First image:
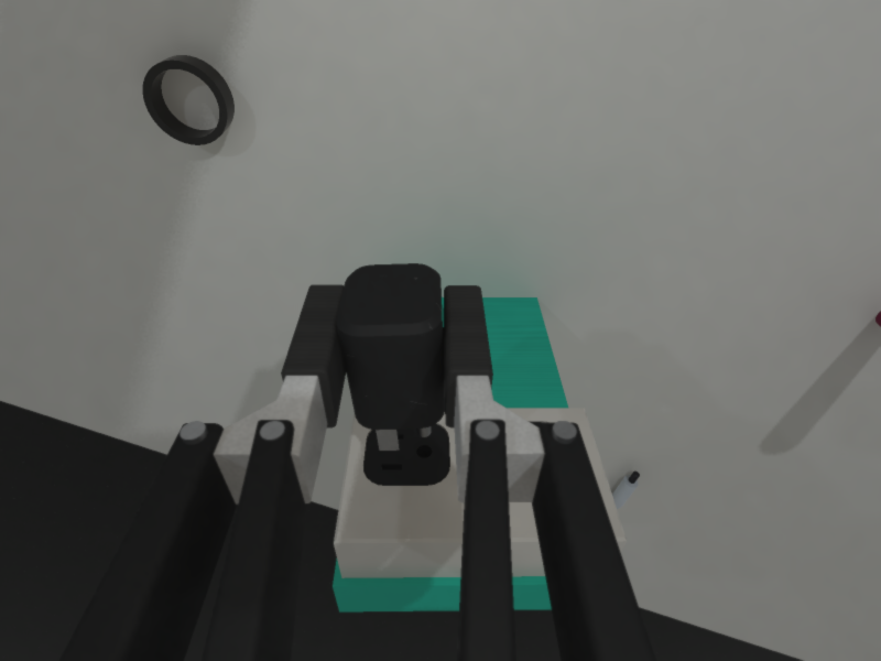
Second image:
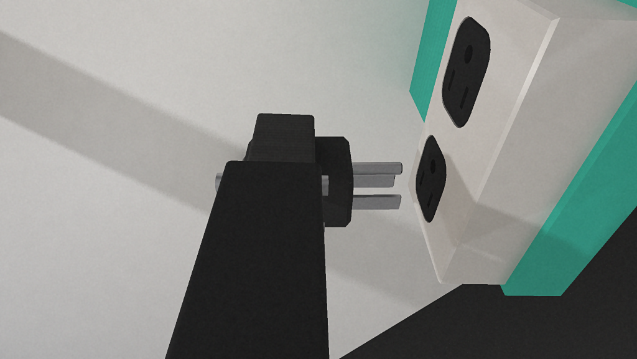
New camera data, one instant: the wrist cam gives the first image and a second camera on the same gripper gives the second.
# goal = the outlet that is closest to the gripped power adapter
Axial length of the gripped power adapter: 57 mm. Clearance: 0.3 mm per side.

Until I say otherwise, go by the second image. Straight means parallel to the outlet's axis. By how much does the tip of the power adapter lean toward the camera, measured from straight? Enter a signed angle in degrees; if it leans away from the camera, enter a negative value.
2°
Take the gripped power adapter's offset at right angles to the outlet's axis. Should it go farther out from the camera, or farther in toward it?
Farther out from the camera, 1.1 mm.
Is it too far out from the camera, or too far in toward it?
Too far in toward the camera, 1.1 mm.
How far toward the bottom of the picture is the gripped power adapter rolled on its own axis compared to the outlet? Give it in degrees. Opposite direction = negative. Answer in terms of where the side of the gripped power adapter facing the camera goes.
0
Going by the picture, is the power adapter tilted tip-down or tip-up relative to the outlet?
tip-up
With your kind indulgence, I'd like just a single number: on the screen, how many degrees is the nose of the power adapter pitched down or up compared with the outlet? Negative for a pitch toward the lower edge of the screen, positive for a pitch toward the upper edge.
+2°
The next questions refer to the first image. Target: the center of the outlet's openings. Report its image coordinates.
(407, 451)
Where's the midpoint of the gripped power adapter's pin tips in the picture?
(406, 433)
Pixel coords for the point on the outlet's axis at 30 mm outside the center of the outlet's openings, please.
(405, 392)
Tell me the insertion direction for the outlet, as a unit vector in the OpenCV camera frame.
[-0.02, 0.77, 0.64]
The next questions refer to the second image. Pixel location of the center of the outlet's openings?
(429, 178)
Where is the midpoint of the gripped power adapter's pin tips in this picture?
(399, 180)
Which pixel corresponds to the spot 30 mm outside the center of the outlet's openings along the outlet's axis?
(351, 176)
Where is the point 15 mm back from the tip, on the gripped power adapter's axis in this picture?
(359, 180)
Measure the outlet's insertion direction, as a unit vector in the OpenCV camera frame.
[1.00, 0.03, 0.04]
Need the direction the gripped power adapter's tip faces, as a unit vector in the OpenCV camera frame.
[1.00, -0.01, 0.01]
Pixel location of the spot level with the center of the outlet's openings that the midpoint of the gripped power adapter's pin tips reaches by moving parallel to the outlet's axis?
(430, 181)
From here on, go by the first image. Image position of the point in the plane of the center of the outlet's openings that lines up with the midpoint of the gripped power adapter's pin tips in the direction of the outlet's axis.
(407, 454)
